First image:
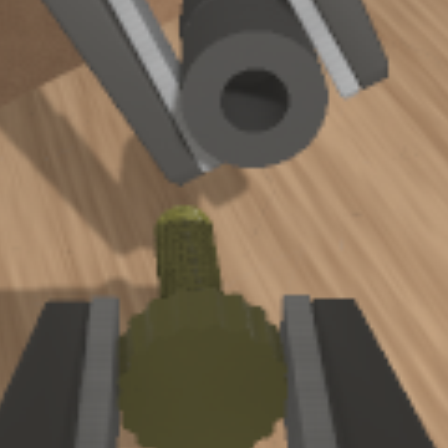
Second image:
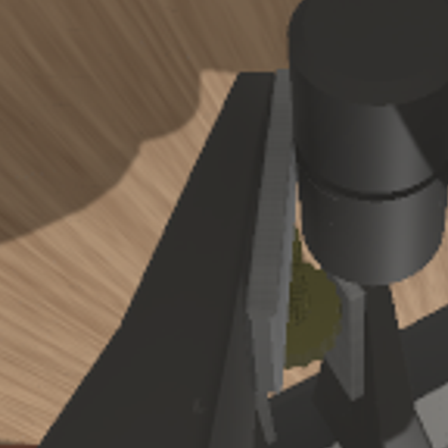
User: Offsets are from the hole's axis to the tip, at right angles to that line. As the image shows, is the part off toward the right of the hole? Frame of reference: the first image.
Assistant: No
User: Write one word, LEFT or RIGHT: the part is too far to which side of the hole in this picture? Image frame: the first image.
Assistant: LEFT
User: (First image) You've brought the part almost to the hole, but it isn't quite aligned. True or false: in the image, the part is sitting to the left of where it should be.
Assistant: True
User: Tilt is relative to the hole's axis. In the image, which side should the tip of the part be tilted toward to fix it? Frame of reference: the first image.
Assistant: Right
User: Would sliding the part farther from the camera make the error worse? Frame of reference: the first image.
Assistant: Yes
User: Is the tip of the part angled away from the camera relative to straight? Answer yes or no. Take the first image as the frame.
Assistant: no
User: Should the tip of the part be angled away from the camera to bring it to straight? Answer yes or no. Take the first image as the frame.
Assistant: yes
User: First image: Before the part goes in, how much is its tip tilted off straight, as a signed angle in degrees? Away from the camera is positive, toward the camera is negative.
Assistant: -4°
